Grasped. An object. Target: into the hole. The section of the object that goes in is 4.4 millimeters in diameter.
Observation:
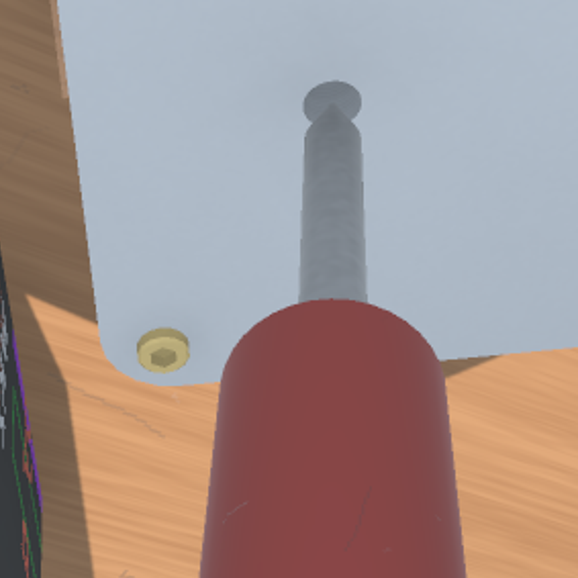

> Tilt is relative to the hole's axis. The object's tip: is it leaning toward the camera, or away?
away
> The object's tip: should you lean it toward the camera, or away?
toward
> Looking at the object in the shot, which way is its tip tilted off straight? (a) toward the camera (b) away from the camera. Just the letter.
b
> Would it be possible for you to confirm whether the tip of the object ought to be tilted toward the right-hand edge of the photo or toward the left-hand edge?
It ought to be tilted toward the left-hand edge.
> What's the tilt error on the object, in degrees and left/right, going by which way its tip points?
5° right
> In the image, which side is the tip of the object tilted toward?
Right
